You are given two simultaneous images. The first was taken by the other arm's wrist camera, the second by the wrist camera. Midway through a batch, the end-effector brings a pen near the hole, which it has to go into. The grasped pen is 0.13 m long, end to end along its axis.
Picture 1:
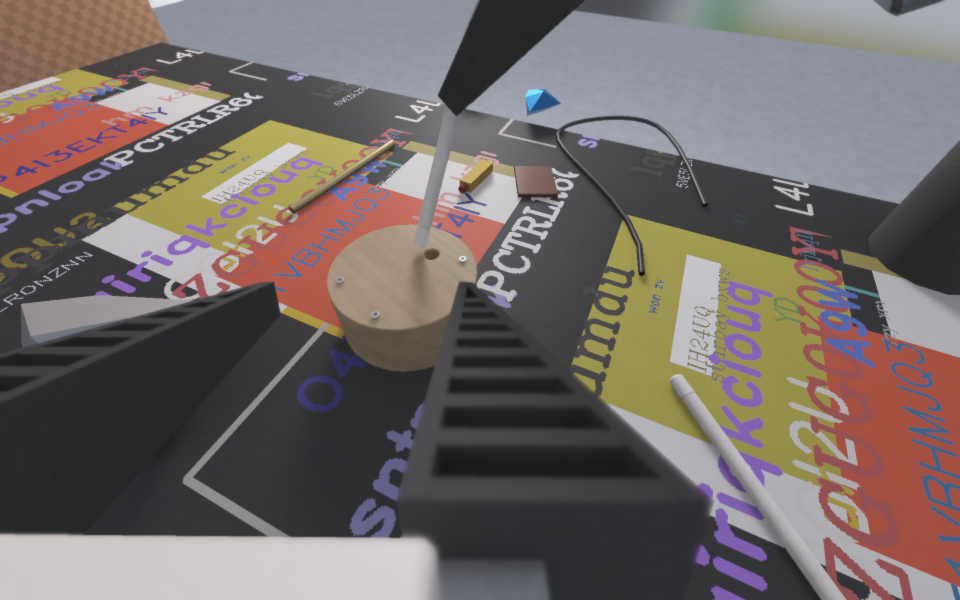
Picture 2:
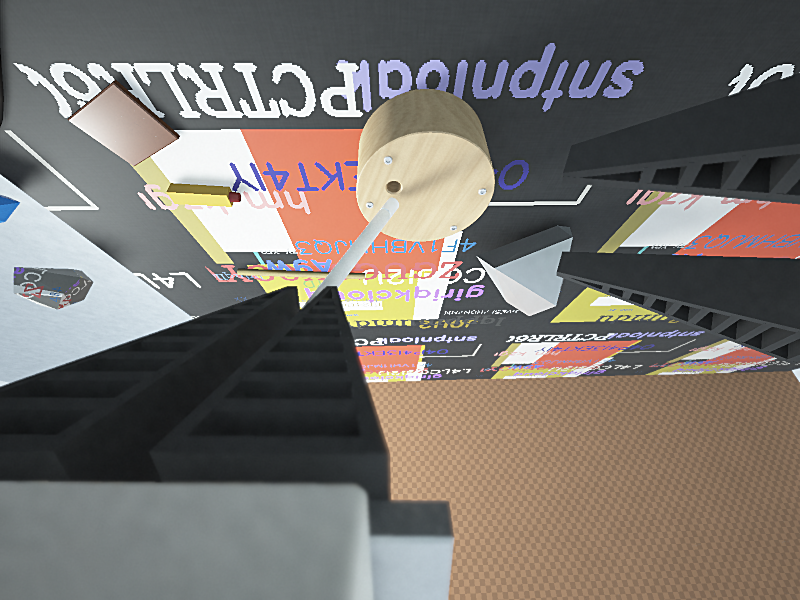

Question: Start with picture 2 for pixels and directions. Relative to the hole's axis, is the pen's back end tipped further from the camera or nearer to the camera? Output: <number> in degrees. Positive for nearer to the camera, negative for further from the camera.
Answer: 6.5
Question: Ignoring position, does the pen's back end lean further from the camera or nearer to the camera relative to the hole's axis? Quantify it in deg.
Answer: nearer, 6.5°
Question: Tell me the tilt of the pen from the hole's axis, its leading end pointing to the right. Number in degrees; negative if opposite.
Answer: 27.1
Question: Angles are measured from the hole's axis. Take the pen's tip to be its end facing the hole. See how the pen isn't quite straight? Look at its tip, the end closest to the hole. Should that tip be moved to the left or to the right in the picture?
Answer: Left
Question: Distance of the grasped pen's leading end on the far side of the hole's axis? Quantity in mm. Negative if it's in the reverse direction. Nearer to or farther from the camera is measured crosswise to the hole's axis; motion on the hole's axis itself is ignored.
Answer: 8
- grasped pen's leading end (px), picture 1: (419,245)
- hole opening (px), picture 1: (431,253)
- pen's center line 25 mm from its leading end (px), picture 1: (429,205)
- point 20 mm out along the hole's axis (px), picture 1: (429,227)
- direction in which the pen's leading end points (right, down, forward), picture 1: [-0.29, 0.86, 0.41]
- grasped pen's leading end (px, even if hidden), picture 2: (394,202)
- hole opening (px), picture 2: (394,187)
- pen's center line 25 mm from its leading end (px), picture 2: (375,226)
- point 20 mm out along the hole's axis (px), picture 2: (394,211)
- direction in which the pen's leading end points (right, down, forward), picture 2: [0.43, -0.74, 0.52]
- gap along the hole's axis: 4 mm
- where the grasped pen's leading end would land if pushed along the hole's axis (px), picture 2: (394,198)
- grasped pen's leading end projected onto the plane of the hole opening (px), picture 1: (420,250)
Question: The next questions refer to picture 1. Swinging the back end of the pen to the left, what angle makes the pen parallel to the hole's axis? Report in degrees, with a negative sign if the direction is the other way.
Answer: 19.4
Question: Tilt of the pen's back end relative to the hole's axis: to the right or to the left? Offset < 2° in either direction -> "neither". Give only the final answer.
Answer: right
